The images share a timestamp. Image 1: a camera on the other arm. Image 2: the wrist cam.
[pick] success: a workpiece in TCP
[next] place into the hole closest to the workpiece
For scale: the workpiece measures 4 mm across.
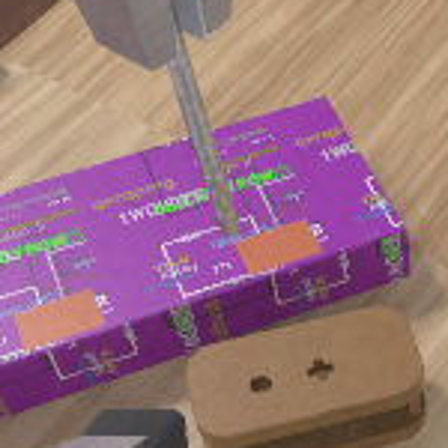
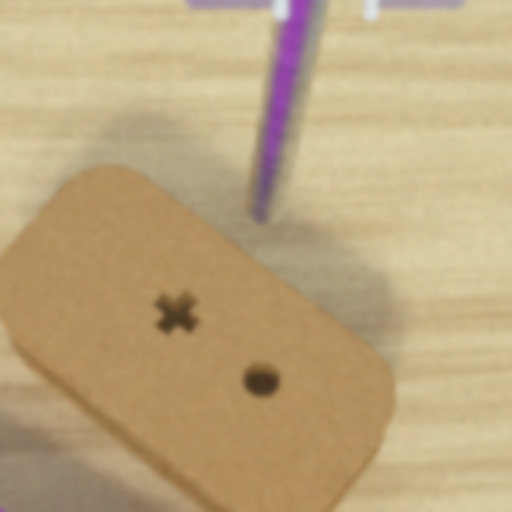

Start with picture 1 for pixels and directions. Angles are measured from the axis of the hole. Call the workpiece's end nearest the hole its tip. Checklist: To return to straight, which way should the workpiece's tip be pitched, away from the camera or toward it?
The tip should be pitched 2° toward the camera.

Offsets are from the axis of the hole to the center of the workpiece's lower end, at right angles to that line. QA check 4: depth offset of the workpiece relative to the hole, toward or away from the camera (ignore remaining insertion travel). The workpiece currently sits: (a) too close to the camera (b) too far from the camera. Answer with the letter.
a

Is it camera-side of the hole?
Yes.

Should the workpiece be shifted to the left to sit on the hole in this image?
Yes

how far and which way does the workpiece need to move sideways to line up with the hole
1.5 mm left

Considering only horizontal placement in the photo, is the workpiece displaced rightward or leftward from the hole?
It's displaced rightward.

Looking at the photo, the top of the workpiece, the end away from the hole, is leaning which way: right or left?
left
